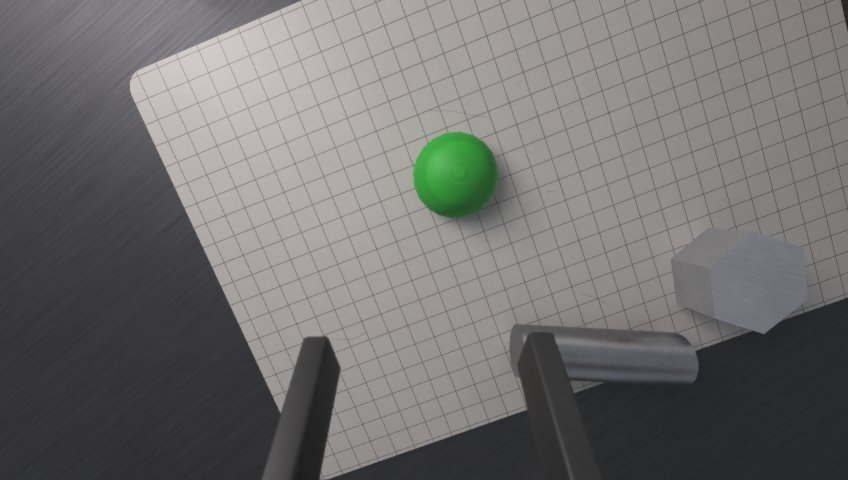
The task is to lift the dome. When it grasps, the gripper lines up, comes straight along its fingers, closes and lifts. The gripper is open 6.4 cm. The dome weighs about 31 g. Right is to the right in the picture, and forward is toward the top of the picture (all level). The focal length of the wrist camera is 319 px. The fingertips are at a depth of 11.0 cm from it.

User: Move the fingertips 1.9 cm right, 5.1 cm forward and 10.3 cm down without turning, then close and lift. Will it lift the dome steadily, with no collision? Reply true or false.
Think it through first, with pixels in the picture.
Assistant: Open fingertips: (406, 203) and (505, 201)
Their height above the table: 1.9 cm
Way in: clear.
The fingers overlap it by 0.4 cm from their tips.
They meet a corner or a slope.
That's too steep for friction to hold.
Answer: false

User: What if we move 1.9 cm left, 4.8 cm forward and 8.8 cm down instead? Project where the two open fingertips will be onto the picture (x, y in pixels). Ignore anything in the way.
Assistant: (343, 207) and (449, 205)

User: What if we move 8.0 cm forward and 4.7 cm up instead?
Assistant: (245, 33) and (619, 24)
